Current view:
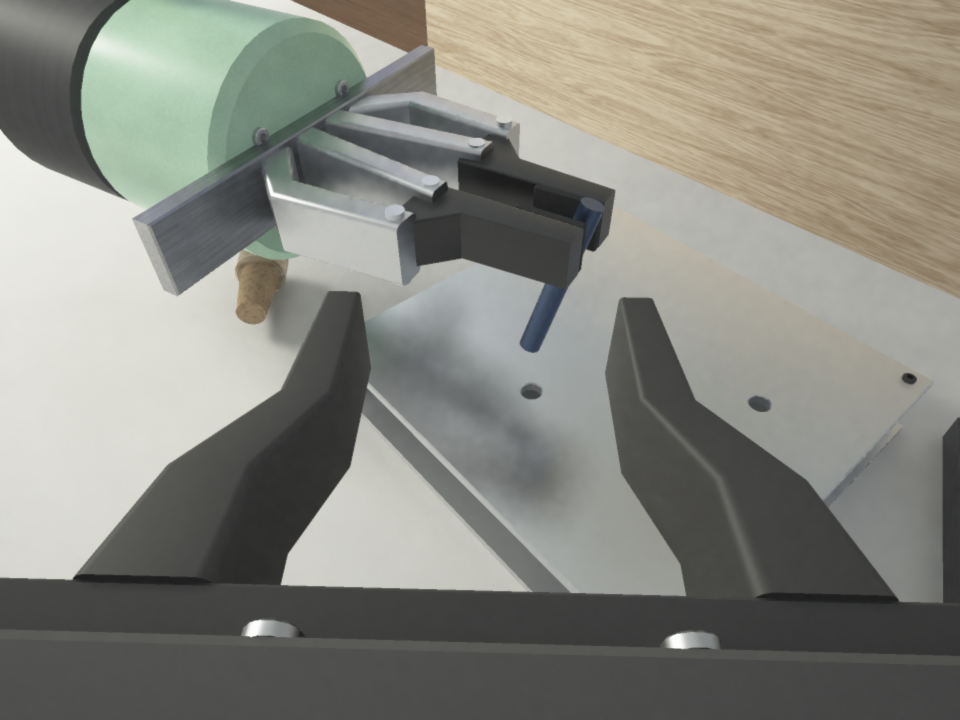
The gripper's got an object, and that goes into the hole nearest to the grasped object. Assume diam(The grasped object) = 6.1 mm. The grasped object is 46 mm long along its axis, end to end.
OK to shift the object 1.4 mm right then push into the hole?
No. Swing the object's top 16° left and 5° towards the camera, pivoting on its tip. Then make that move, and slide it straight in.
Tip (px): (529, 345)
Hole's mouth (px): (531, 390)
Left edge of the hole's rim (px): (520, 390)
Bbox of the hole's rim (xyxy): [520, 383, 541, 398]
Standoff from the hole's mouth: 19.0 mm
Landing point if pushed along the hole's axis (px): (526, 390)
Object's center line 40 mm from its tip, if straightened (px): (537, 225)
